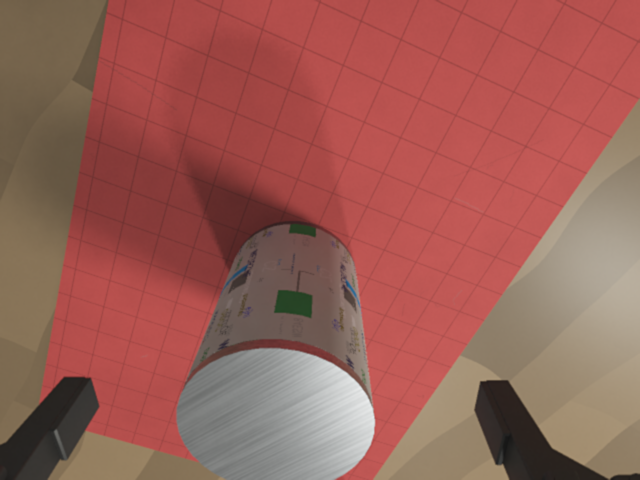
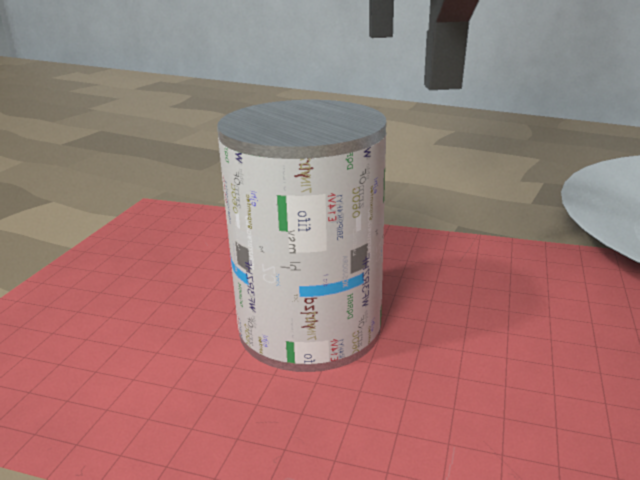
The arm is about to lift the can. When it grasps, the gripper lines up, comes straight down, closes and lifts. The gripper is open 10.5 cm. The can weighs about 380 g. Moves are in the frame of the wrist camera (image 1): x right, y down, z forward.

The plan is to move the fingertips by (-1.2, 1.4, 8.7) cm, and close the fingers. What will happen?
It's held firmly, and lifts cleanly.

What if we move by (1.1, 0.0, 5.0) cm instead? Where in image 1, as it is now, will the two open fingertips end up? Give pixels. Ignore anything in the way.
(189, 347) and (458, 349)

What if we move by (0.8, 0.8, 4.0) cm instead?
(173, 376) and (459, 378)

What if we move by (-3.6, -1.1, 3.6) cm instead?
(47, 325) and (338, 327)

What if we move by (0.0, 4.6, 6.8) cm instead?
(177, 442) and (419, 444)
